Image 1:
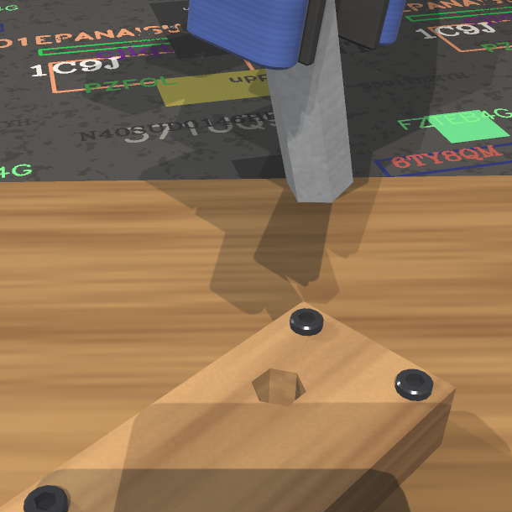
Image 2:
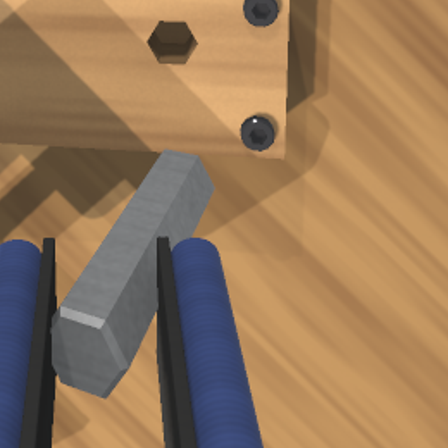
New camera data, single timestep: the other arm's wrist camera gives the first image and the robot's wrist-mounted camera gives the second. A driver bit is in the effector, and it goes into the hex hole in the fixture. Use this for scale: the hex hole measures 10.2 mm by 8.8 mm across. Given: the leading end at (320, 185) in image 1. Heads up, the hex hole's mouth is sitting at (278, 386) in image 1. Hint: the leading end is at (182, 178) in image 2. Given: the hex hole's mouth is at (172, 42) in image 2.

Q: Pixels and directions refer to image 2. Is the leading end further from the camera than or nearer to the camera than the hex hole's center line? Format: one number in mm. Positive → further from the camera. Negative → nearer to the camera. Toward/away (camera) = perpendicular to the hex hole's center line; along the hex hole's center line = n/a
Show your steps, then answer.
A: Image 2: leading end at (182, 178), hex hole at (172, 42)
Image 1: leading end at (320, 185), hex hole at (278, 386)
Let g be the gap along the axis, d the offset away from image 2's camera, and s the offset to the right in image 2
s ≈ 2.4 mm
In image 2 it looks 18.3 mm out along the axis: 0.35 g + 0.94 d - 0.02 s = 18.3
In image 1 it looks 29.4 mm out along the axis: 0.71 g - 0.46 d + 0.53 s = 29.4
Solving: g = 42.1 mm, d = 3.8 mm
Final answer: 3.8

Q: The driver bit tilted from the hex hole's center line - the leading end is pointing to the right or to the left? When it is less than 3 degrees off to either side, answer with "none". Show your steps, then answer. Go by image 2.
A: Leading end at (182, 178)
30 mm back along its center line: (96, 329)
If it were straight, that would be at (180, 345)
The difference has a component of 85.4 px to the left
At about 10.1 px/mm, that's 85.4 / 10.1 = 8.5 mm
Its tail end leans asin(8.5 / 30) = 16° that way, so its leading end points to the right
Final answer: right
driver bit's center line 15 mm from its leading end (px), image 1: (307, 98)
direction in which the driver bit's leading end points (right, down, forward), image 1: [0.20, 0.61, 0.77]
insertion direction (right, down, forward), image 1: [0.01, 0.77, 0.64]
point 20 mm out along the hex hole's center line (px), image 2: (169, 84)
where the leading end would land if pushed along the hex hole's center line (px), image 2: (183, 62)
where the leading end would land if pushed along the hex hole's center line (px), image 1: (303, 391)

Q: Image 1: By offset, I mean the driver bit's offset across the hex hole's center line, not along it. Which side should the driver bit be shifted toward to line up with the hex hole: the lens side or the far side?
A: the far side

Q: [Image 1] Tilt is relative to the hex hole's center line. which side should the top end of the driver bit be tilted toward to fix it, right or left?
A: right

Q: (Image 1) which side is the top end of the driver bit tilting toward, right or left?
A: left
